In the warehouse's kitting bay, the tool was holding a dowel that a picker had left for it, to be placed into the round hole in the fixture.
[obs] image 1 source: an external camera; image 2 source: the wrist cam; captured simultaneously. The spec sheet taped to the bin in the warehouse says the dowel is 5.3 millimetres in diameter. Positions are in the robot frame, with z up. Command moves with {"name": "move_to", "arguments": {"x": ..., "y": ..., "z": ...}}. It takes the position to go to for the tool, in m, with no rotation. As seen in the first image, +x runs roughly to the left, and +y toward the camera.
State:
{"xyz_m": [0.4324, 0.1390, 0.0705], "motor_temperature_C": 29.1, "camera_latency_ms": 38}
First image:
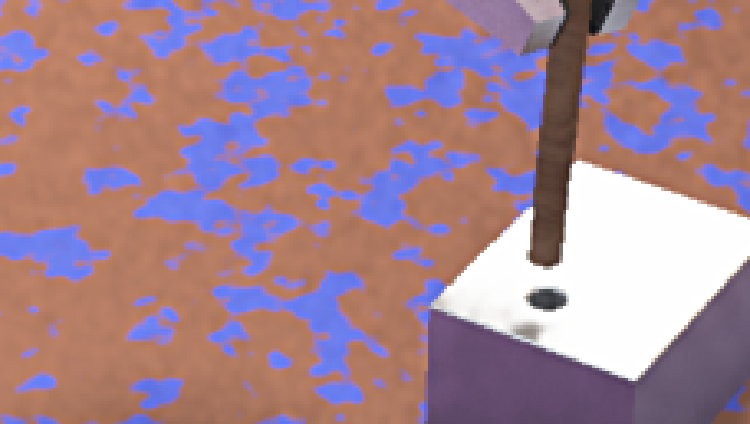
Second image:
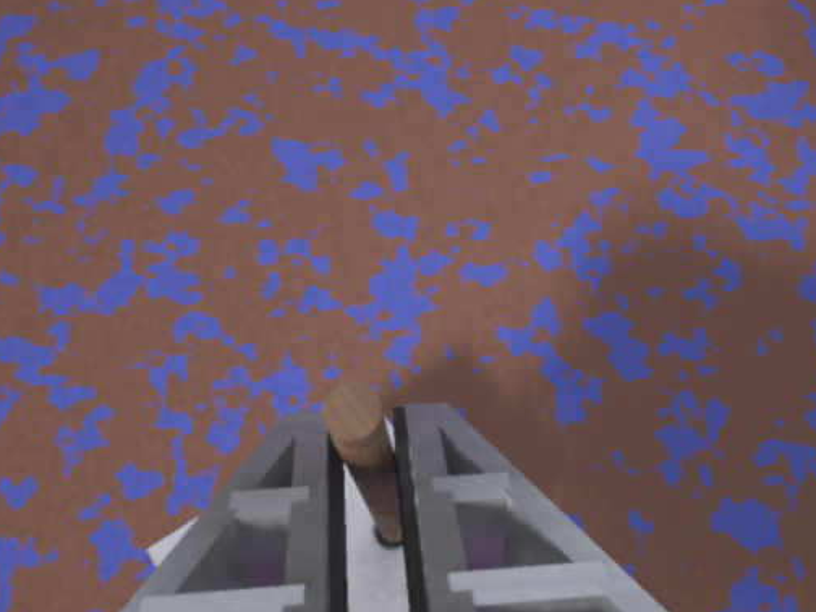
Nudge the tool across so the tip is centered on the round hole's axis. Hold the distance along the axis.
{"name": "move_to", "arguments": {"x": 0.4317, "y": 0.1393, "z": 0.0705}}
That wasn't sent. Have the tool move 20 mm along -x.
{"name": "move_to", "arguments": {"x": 0.4124, "y": 0.1390, "z": 0.0705}}
